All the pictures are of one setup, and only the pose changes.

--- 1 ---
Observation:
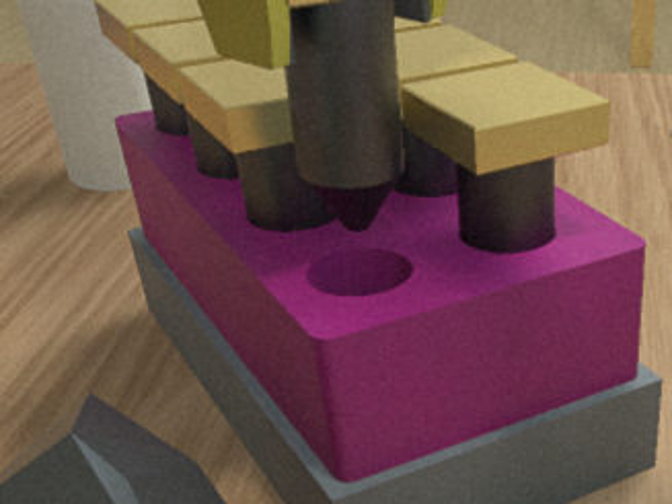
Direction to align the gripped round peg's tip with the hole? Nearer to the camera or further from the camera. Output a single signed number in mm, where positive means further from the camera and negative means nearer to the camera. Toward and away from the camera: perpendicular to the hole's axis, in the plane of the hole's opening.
-10.2
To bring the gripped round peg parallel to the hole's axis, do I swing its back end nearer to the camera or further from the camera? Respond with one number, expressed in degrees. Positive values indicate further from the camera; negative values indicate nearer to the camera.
0

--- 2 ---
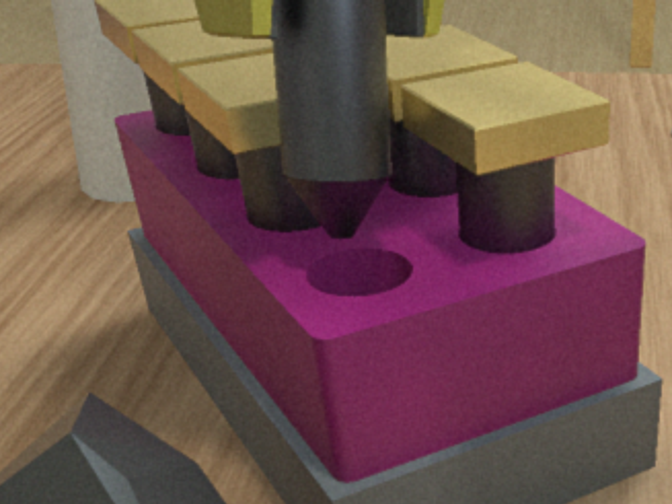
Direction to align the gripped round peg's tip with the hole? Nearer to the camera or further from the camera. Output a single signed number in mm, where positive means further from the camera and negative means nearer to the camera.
-4.1
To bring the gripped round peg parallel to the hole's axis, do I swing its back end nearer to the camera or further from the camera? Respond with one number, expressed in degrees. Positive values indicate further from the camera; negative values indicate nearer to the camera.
-12

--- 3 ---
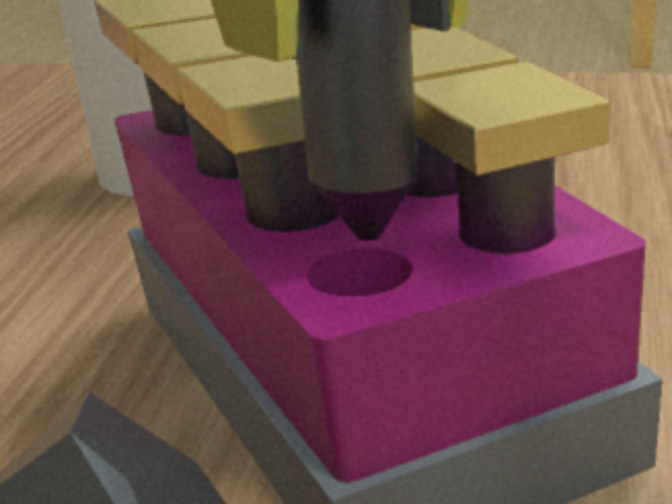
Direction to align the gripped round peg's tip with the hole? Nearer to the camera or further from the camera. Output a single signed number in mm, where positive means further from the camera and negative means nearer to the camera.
-1.1
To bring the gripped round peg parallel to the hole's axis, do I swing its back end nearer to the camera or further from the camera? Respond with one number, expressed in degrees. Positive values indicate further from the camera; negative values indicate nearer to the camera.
-4

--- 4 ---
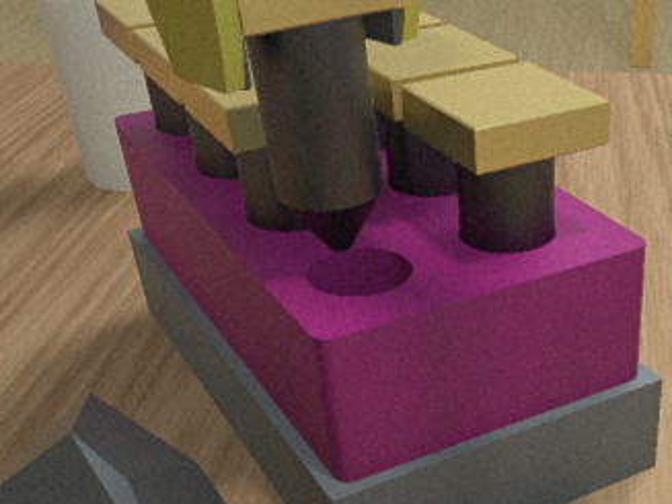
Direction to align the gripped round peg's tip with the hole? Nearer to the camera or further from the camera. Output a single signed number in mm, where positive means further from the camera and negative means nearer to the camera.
-5.2
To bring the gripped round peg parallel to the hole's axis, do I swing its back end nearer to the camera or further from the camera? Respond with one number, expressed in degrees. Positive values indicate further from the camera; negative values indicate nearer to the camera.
1
